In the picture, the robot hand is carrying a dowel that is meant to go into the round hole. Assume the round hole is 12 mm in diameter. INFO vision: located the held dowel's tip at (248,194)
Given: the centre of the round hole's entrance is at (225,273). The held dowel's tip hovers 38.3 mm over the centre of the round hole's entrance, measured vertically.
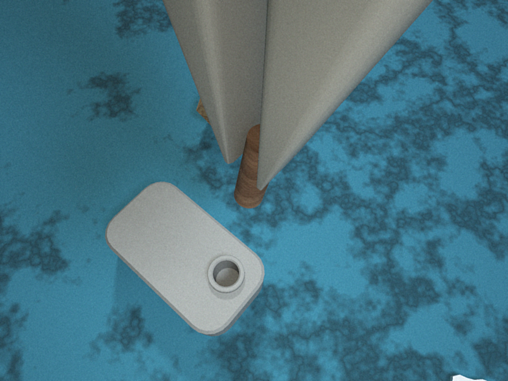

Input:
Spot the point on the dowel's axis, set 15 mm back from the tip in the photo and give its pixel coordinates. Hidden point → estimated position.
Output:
(254,175)
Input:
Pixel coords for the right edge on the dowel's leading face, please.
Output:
(262,194)
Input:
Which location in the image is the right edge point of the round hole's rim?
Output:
(239,271)
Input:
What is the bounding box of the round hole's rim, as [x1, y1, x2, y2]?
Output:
[212, 259, 239, 286]
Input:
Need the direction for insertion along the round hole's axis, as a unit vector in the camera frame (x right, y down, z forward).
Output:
[-0.01, 0.41, 0.91]
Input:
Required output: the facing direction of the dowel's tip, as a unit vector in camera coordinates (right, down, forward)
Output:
[-0.15, 0.45, 0.88]
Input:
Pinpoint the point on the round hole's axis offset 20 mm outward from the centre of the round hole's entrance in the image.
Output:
(222,262)
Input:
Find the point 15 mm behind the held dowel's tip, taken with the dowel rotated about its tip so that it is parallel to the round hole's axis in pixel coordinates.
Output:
(248,177)
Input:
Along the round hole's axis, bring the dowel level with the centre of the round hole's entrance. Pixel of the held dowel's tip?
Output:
(248,226)
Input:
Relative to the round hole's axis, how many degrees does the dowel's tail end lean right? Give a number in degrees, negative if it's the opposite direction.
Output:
8.4
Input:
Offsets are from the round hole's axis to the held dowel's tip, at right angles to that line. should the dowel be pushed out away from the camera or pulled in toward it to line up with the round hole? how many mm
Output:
pulled in toward the camera, 20 mm
